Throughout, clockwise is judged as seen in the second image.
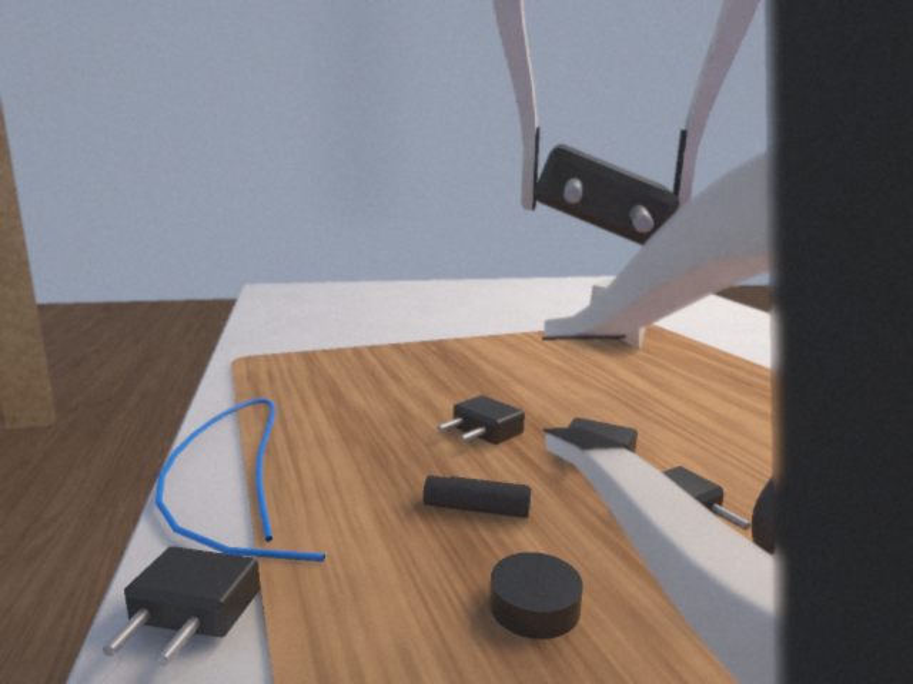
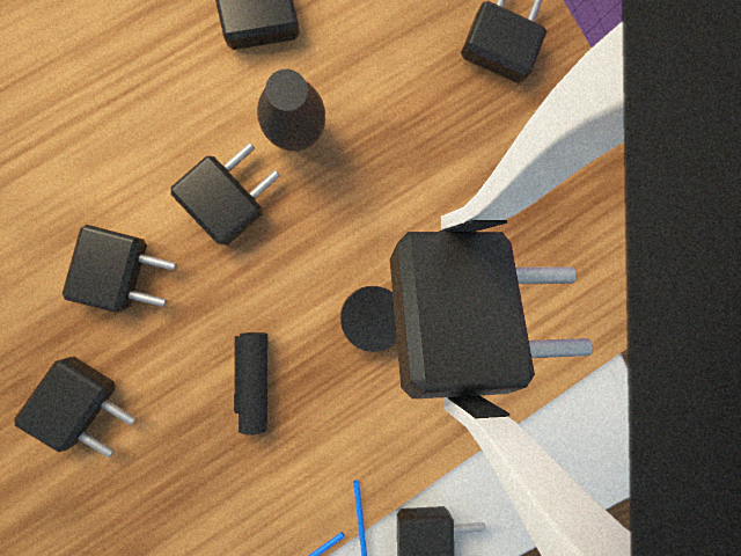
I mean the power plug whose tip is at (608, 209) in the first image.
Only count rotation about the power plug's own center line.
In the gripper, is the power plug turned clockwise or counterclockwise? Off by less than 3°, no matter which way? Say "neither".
counterclockwise
